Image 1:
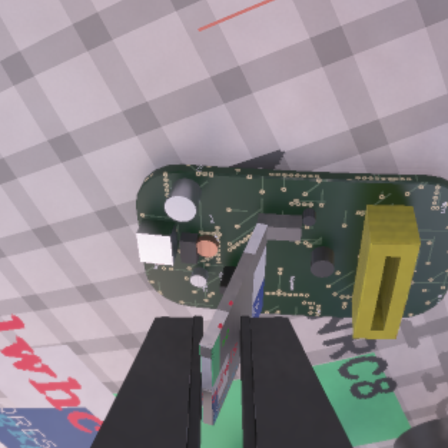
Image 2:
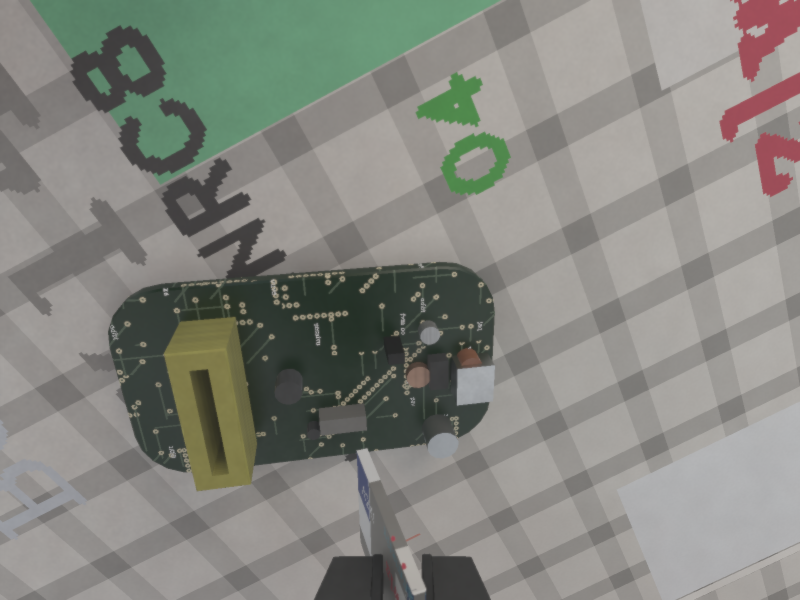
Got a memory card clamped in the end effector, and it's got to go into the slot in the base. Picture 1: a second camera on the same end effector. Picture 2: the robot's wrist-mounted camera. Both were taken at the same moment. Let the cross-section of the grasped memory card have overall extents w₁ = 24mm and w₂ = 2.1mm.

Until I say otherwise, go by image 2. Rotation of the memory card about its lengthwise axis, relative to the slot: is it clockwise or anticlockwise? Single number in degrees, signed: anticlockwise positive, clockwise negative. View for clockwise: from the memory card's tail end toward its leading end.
-2

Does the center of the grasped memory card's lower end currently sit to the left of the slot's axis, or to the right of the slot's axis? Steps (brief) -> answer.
Leading end at x=363, y=496, slot at x=210, y=425
Gap along the axis ≈ 8.3 mm
Pushed straight in, it lands at x=360, y=467
Its miss has a component of 152.1 px to the right
Scale that way ≈ 4.95 px/mm
Offset = 152.1 / 4.95 = 30.7 mm
Answer: right

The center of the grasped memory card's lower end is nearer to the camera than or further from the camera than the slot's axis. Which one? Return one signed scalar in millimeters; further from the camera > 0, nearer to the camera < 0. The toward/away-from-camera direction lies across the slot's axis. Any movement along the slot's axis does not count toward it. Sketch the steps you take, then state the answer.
Image 2: leading end at x=363, y=496, slot at x=210, y=425
Image 1: leading end at x=260, y=268, slot at x=385, y=296
Let g be the gap along the axis, d the offset away from image 2's camera, and s the offset to the right in image 2
s ≈ 30.8 mm
In image 2 it looks 8.0 mm out along the axis: 0.61 g + 0.77 d - 0.17 s = 8.0
In image 1 it looks -8.5 mm out along the axis: 0.73 g - 0.64 d - 0.25 s = -8.5
Solving: g = 8.2 mm, d = 10.7 mm
Answer: 10.7
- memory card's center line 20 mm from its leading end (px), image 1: x=229, y=338
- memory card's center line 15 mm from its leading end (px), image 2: x=385, y=556
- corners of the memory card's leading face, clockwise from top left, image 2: x=356, y=450, x=366, y=447, x=369, y=538, x=360, y=540
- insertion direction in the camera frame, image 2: [-0.15, -0.40, 0.90]
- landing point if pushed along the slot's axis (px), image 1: x=263, y=242

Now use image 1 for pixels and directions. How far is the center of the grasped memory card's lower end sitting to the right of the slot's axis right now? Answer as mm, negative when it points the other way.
-27.3

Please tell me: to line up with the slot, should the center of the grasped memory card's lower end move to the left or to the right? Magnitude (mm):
right, 27.3 mm
